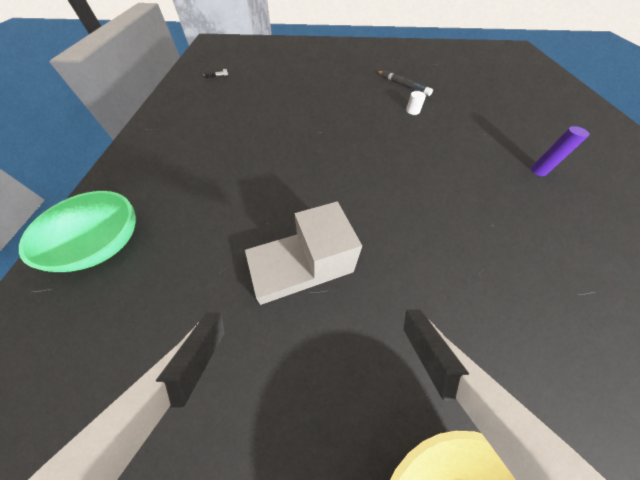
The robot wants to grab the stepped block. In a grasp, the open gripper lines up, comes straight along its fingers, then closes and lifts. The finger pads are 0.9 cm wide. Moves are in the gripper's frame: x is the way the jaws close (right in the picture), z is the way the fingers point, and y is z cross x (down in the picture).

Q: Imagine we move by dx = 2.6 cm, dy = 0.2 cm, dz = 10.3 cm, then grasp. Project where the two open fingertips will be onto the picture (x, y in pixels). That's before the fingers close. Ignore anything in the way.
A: (295, 251) and (389, 250)

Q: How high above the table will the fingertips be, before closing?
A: 3.0 cm

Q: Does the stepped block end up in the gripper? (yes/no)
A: yes

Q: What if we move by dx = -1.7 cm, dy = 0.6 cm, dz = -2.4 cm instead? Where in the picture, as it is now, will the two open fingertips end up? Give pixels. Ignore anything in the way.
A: (153, 379) and (381, 374)

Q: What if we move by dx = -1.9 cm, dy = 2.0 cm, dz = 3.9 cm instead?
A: (219, 310) and (349, 308)

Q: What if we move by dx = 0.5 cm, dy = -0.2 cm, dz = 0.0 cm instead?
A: (234, 318) and (416, 316)

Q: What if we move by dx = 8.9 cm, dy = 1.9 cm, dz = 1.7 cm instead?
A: (396, 329) and (542, 326)

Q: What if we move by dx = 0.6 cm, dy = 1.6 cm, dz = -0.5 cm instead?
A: (236, 359) and (417, 356)

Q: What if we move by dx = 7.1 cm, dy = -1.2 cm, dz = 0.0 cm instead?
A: (377, 298) and (558, 296)

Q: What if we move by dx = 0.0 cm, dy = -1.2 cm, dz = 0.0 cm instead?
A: (220, 299) and (407, 297)

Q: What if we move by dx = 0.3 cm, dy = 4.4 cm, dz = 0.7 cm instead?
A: (243, 383) and (396, 380)
